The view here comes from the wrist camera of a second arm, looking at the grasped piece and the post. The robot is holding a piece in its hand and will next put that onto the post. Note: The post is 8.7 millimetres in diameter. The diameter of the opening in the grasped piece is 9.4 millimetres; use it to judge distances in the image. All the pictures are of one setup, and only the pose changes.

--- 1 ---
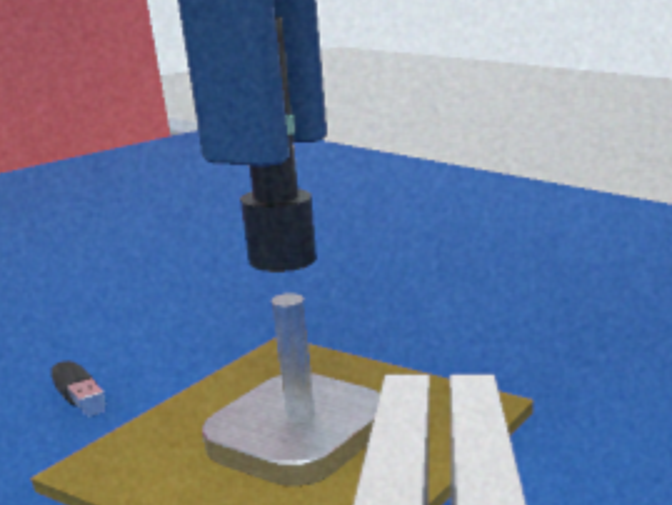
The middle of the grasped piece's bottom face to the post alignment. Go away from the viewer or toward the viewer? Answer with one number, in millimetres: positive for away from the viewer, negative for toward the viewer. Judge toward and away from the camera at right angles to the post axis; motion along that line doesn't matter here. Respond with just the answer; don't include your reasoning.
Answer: 0.0
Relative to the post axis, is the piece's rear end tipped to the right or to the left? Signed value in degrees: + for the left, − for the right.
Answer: 0
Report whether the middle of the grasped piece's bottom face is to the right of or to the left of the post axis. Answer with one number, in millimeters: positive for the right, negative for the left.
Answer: 0.0
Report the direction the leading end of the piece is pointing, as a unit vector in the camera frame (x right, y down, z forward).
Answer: [0.01, 0.85, 0.52]
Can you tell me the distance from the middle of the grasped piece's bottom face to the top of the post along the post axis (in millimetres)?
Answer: 11.1

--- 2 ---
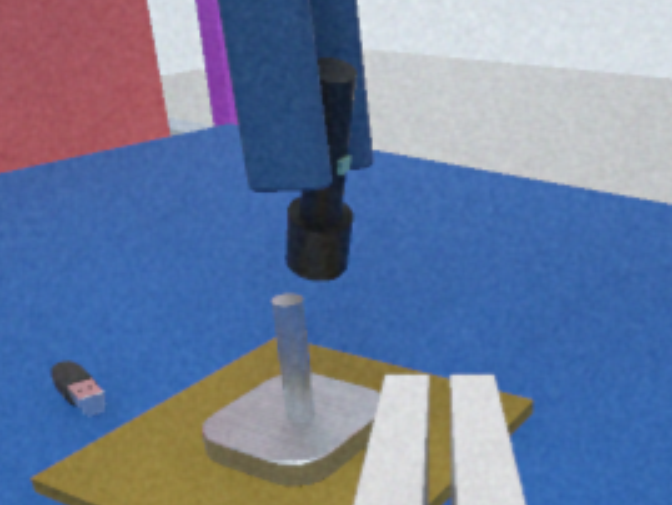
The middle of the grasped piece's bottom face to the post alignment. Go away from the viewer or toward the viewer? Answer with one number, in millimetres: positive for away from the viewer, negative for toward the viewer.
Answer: -19.4
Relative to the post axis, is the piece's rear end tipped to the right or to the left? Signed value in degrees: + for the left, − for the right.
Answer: -8
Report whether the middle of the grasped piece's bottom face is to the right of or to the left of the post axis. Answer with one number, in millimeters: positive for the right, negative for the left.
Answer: 9.3
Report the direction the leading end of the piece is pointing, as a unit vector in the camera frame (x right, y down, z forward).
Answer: [-0.17, 0.63, 0.76]
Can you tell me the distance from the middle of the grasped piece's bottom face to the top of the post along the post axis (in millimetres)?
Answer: 3.4

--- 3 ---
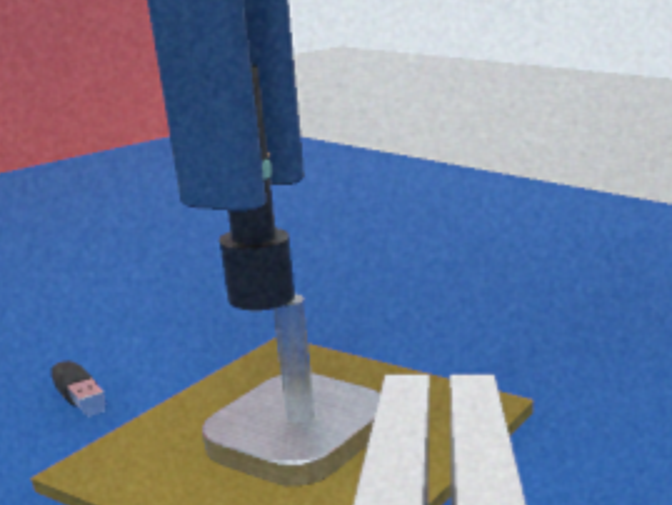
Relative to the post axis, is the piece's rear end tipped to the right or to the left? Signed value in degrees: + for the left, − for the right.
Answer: 0
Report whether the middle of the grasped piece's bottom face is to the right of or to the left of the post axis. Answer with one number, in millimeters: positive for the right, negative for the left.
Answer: -6.9
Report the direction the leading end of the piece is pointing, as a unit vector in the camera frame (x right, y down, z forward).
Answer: [0.01, 0.85, 0.53]
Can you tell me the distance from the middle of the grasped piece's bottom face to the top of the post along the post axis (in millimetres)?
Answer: 0.8
